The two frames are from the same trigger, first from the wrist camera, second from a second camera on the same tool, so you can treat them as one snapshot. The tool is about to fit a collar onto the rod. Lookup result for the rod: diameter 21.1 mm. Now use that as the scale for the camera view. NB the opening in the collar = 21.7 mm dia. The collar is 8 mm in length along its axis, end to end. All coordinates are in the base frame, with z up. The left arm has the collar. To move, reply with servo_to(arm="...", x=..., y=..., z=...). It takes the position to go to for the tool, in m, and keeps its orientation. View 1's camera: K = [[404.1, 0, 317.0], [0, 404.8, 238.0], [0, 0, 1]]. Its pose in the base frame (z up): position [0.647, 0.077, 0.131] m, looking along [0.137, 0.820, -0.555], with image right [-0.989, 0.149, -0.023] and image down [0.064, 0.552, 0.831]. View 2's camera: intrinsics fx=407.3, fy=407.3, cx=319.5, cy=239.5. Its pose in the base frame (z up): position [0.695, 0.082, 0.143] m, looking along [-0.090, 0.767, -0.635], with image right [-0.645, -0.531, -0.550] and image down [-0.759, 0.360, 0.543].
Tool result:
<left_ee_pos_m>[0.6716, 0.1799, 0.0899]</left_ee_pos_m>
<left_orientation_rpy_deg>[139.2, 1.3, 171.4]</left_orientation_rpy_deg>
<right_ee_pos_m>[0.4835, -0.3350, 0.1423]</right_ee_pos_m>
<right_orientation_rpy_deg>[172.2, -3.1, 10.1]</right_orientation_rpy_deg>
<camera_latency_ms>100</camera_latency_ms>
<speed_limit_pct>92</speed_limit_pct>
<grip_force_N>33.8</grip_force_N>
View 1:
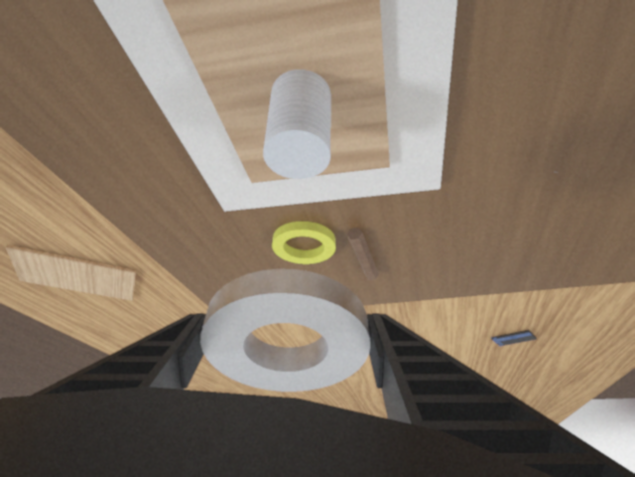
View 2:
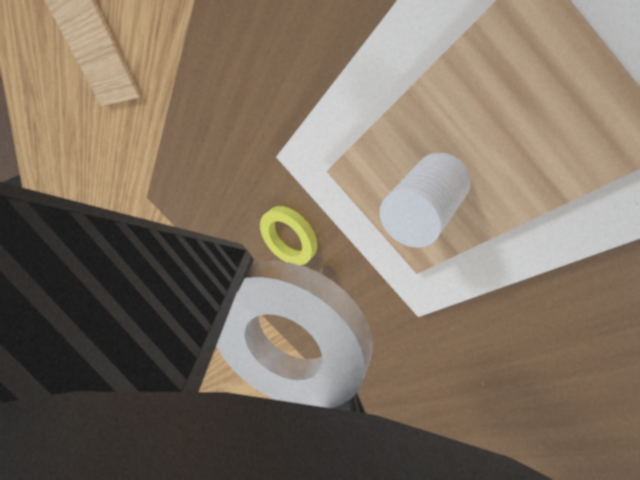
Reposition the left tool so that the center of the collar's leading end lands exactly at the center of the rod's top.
servo_to(arm="left", x=0.6694, y=0.1678, z=0.0394)
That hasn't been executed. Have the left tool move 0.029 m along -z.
servo_to(arm="left", x=0.6716, y=0.1799, z=0.0609)
